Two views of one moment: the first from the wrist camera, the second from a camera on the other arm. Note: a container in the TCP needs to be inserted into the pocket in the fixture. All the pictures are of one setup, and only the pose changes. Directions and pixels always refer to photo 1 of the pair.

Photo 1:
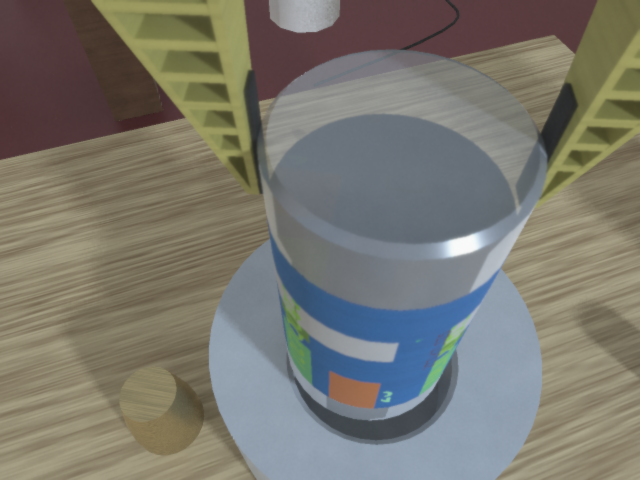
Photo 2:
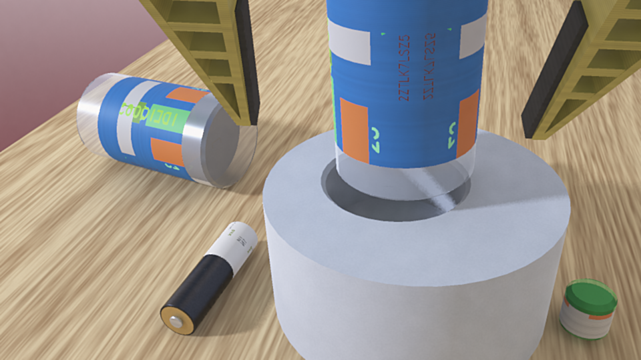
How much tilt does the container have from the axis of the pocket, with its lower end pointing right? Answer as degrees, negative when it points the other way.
-0.5
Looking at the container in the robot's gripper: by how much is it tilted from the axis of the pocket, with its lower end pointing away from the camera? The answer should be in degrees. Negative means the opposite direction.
1.3
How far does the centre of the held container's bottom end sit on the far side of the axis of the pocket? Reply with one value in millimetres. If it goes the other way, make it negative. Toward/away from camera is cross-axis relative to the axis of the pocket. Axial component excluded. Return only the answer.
2.4
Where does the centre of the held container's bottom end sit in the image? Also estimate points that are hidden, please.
(365, 341)

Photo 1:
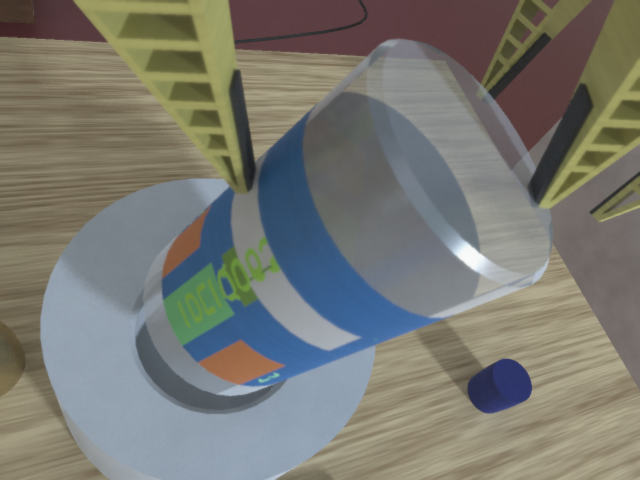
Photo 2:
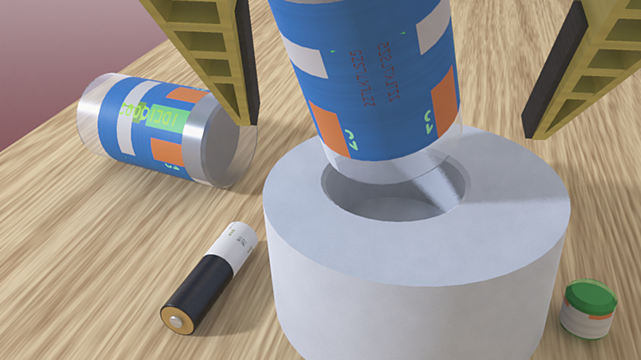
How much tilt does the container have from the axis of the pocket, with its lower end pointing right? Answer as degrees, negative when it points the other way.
-20.4
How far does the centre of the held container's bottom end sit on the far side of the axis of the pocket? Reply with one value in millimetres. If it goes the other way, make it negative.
-2.7
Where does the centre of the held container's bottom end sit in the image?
(224, 310)

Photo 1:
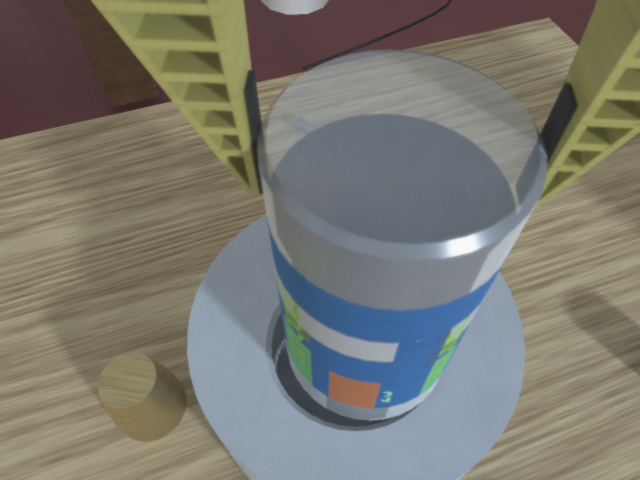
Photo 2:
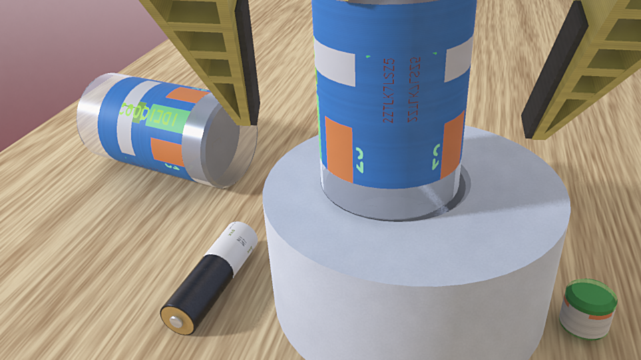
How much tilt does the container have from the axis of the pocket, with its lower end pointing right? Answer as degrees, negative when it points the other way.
0.0
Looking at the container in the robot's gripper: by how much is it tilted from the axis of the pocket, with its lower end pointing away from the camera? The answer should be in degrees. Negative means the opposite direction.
0.0
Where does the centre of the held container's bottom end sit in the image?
(365, 341)

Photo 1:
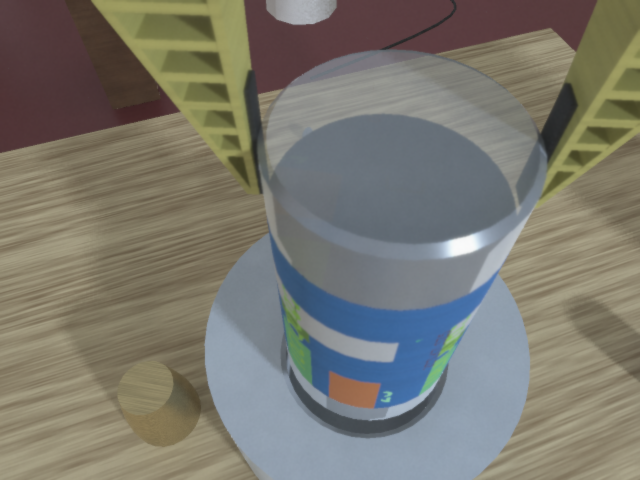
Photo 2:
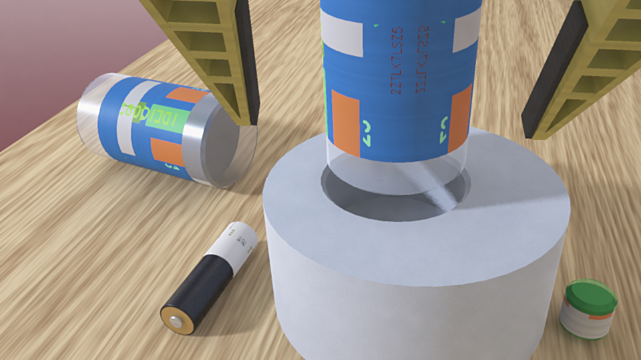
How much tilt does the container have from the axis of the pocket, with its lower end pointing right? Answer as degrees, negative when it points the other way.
0.0
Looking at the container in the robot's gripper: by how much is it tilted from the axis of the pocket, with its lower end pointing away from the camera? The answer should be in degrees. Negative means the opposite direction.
0.0
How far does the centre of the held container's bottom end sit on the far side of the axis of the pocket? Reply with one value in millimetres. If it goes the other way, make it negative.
0.0
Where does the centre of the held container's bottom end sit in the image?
(365, 341)
